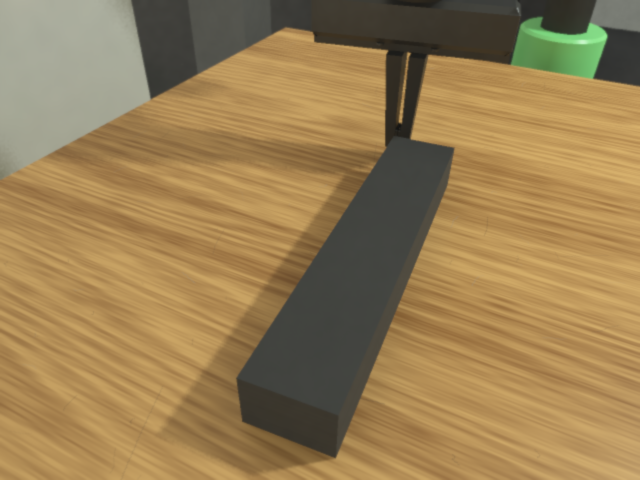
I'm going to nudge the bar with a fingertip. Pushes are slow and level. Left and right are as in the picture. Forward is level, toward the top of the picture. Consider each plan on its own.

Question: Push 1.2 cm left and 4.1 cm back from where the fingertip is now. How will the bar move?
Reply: It slides along with almost no turn.

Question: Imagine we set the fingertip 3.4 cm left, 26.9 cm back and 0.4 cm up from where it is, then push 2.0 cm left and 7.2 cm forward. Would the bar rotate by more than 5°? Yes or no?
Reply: Yes

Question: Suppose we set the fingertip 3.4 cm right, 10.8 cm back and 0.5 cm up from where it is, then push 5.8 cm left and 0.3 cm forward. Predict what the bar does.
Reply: It slides, and turns counterclockwise by about 15° (seen from above).

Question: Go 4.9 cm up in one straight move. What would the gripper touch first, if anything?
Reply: Nothing

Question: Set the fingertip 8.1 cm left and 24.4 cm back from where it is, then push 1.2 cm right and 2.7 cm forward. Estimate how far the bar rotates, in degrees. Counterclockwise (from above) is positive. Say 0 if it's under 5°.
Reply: 0

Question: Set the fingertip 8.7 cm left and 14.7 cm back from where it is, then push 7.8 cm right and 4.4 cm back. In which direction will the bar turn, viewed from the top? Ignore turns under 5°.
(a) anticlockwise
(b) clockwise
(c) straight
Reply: a

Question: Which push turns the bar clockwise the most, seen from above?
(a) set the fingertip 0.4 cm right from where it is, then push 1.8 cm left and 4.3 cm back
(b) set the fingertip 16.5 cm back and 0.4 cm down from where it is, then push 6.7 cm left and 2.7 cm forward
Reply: (b)

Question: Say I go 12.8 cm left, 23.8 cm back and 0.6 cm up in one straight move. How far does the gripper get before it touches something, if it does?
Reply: About 1.5 cm

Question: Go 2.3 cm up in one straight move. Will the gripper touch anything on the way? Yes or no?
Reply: No
